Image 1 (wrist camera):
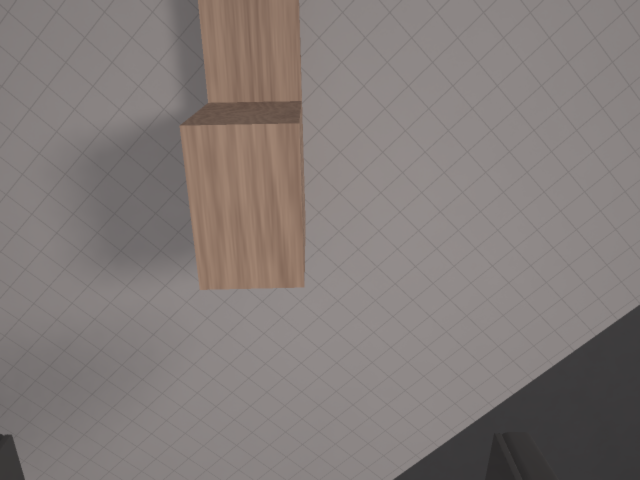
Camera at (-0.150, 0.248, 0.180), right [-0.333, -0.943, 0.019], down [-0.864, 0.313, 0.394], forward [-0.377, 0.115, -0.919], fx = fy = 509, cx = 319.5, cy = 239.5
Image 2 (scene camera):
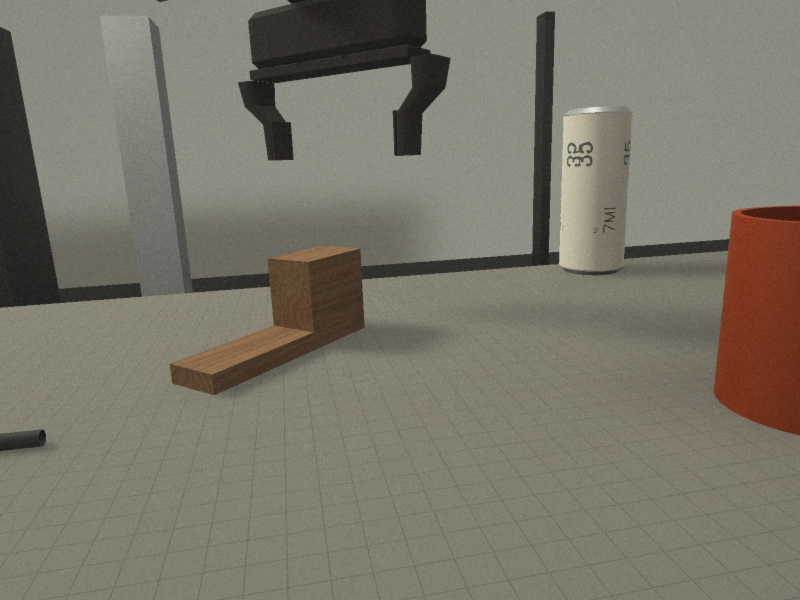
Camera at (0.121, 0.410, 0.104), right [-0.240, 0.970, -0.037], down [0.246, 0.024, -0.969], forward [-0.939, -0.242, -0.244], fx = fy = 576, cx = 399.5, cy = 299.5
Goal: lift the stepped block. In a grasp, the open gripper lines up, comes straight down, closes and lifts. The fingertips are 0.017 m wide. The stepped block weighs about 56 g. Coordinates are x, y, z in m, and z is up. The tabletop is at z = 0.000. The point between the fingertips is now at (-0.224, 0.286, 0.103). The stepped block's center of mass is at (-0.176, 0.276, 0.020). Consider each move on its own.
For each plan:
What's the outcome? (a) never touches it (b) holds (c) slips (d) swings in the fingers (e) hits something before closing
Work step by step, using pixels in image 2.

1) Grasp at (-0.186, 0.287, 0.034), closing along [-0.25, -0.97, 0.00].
Open fingertips: (264, 276) and (397, 287)
Their height above the table: 0.034 m
Way in: clear.
The fingers overlap it by 0.016 m from their tips.
Width at the pads: 0.031 m
Once gripped, the pads press on it about 5° from head-on.
Weight: about 56 g
Center of mass: (303, 307), 0.012 m horizontally from the middle of where it's gripped
The pads can hold that.
Answer: b

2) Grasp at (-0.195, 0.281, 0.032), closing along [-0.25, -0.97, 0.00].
Open fingertips: (261, 275) and (389, 286)
Their height above the table: 0.032 m
Way in: clear.
The fingers overlap it by 0.017 m from their tips.
Width at the pads: 0.030 m
Once gripped, the pads press on it head-on.
Weight: about 56 g
Center of mass: (303, 307), 0.019 m horizontally from the middle of where it's gripped
The pads can hold that.
Answer: b

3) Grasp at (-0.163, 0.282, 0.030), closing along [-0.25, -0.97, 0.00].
Open fingertips: (239, 290) and (377, 304)
Their height above the table: 0.030 m
Way in: clear.
The fingers overlap it by 0.020 m from their tips.
Width at the pads: 0.030 m
Once gripped, the pads press on it head-on.
Weight: about 56 g
Center of mass: (303, 307), 0.008 m horizontally from the middle of where it's gripped
The pads can hold that.
Answer: b

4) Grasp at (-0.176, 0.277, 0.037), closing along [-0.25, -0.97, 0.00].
Open fingertips: (240, 274) and (372, 285)
Their height above the table: 0.037 m
Way in: clear.
The fingers overlap it by 0.013 m from their tips.
Width at the pads: 0.030 m
Once gripped, the pads press on it head-on.
Weight: about 56 g
Center of mass: (303, 307), 0.001 m horizontally from the middle of where it's gripped
The pads can hold that.
Answer: b

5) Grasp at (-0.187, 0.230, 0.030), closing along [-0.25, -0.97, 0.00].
Open fingertips: (185, 280) and (301, 292)
Their height above the table: 0.030 m
Way in: a finger hits the stepped block at (309, 255).
Answer: e
